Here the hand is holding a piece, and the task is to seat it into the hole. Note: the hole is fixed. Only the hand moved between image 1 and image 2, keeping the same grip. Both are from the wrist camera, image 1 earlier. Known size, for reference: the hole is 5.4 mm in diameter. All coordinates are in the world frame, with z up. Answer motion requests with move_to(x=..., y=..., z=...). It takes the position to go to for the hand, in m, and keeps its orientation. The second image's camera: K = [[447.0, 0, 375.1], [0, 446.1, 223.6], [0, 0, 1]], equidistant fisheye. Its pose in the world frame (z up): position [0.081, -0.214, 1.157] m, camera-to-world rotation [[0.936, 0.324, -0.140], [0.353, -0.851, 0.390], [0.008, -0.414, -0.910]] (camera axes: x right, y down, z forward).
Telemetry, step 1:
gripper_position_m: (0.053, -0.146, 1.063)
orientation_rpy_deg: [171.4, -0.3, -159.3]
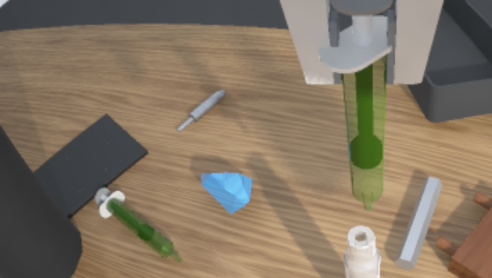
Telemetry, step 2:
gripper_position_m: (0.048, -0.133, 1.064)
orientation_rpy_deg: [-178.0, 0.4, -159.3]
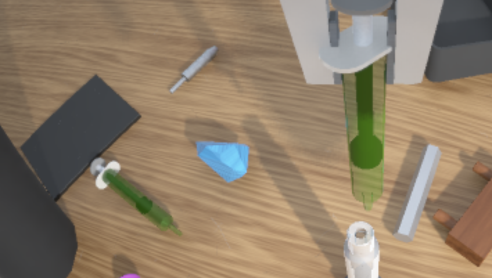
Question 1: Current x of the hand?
0.048 m
